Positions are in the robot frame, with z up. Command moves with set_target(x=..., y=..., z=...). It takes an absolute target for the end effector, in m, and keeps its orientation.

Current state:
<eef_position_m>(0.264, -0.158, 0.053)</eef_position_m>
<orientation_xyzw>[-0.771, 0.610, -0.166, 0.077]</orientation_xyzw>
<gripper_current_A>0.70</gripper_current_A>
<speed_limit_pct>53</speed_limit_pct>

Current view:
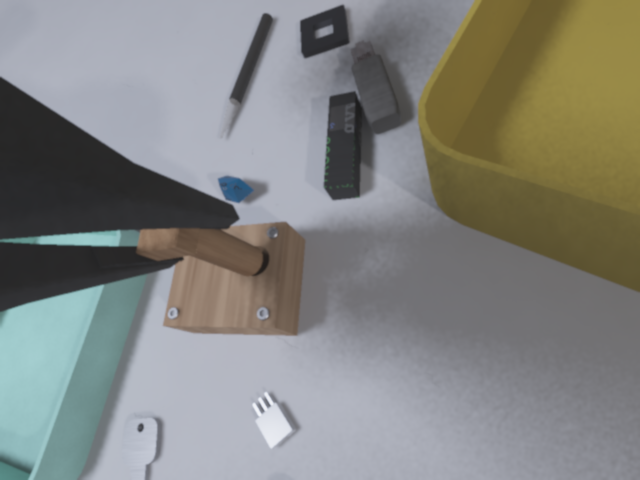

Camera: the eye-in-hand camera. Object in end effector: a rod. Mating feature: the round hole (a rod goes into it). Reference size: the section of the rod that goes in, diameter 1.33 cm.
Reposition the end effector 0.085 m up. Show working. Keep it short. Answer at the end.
Now at (0.264, -0.158, 0.053)
Move by (0.000, 0.000, 0.085)
x: 0.264 + 0.000 = 0.264
y: -0.158 + 0.000 = -0.158
z: 0.053 + 0.085 = 0.138
Final answer: set_target(x=0.264, y=-0.158, z=0.138)
